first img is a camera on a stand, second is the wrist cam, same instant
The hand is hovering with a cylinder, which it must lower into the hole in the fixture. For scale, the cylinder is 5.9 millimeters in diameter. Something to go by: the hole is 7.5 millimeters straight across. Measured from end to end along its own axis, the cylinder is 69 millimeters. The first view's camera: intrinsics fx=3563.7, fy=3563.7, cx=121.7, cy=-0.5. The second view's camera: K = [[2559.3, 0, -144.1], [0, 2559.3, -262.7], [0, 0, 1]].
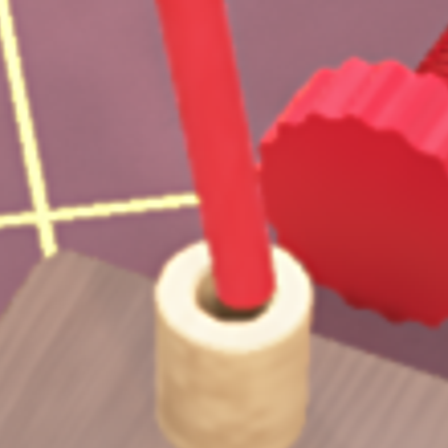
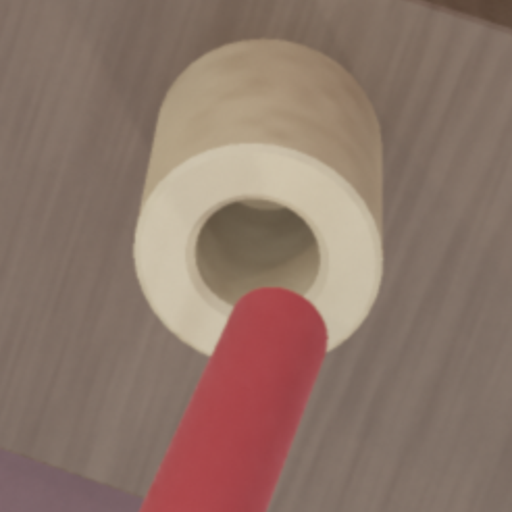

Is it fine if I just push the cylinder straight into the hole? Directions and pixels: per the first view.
No. Swing the cylinder's tail end 9° to the right, pivoting on its leading end. Move the cylinder 1.2 mm to the left and 2.8 mm further from the camera. Then slide it straight in.
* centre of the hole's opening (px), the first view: [234, 291]
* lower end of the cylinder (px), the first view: [246, 285]
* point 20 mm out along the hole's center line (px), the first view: [238, 142]
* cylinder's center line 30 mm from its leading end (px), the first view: [200, 52]
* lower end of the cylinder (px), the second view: [278, 332]
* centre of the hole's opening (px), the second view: [256, 259]
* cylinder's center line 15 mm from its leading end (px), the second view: [223, 463]
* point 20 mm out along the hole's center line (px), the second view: [240, 431]
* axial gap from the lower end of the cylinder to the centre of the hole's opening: 3.9 mm
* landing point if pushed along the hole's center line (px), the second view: [280, 301]
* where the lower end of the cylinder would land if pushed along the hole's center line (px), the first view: [245, 313]
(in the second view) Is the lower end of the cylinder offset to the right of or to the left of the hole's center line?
right
